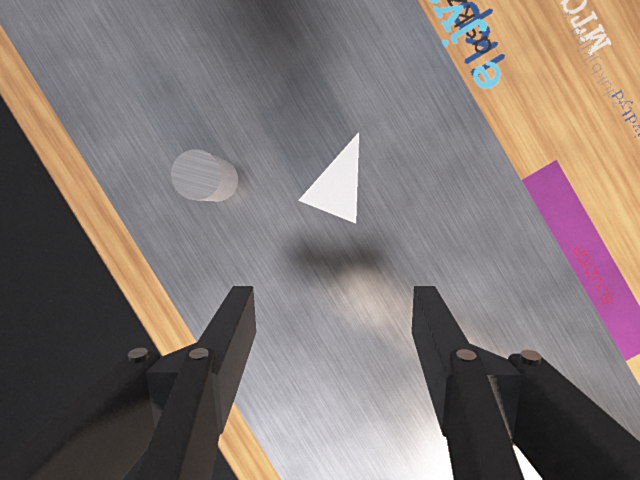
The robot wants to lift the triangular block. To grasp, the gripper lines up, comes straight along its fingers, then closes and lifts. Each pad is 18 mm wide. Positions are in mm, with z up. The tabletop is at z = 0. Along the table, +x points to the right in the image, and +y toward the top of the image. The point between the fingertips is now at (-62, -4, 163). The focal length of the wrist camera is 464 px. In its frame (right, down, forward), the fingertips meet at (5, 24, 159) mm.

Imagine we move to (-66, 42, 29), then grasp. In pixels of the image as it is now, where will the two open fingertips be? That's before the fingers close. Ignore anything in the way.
(285, 189) and (372, 189)

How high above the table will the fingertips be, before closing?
29 mm

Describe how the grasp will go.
It's held firmly, and lifts cleanly.
